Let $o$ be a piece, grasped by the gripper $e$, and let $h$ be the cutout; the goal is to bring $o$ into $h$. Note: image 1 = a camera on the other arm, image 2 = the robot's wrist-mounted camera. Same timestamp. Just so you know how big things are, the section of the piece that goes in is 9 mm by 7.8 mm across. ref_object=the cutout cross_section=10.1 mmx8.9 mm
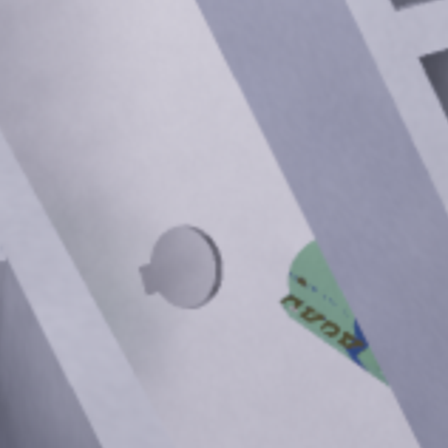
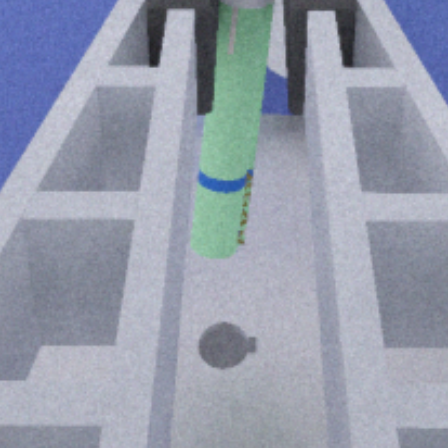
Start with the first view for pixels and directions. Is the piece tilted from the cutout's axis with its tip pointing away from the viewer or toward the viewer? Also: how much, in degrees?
Away, 2 degrees

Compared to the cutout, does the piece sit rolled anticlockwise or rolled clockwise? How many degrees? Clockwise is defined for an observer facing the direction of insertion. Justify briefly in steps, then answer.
Across its tip, its midline runs from (288, 304) to (358, 246)
Matched to the cutout, that would run from (282, 287) to (364, 264)
So it's rolled about 26° anticlockwise
Answer: Anticlockwise, 26 degrees

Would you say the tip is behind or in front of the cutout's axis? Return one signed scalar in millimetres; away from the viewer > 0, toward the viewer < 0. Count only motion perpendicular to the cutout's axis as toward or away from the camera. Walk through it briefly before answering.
The first view: tip at (323, 275), cutout at (187, 267)
The second view: tip at (213, 245), cutout at (223, 345)
Let g be the gap along the axis, d the offset away from the first view's camera, and s the offset downward in the first view
s ≈ 1.1 mm
In the first view it looks 12.9 mm out along the axis: 0.5 g + 0.86 d = 12.9
In the second view it looks -1.3 mm across the axis (right is positive): -0.96 d + 0.29 s = -1.3
Solving: g = 22.9 mm, d = 1.7 mm
Answer: 1.7

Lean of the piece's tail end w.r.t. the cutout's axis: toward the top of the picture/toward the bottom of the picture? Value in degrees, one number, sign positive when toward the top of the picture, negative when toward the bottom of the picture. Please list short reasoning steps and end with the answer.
Tip at (323, 275)
10 mm back along its center line: (383, 314)
If it were straight, that would be at (386, 274)
The difference has a component of 39.7 px toward the bottom of the picture
At about 11.25 px/mm, that's 39.7 / 11.25 = 3.5 mm
Its tail end leans asin(3.5 / 10) = 20° that way, so its tip points toward the top of the picture
Answer: -20

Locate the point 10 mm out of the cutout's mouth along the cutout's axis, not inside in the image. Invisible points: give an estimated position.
(236, 266)

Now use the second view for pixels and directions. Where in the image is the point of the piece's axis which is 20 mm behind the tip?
(227, 129)

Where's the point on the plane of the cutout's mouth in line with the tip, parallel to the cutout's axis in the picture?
(215, 337)

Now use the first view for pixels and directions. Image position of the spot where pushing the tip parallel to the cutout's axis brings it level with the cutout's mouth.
(201, 276)

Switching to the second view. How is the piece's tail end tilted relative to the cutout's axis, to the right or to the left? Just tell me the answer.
Right
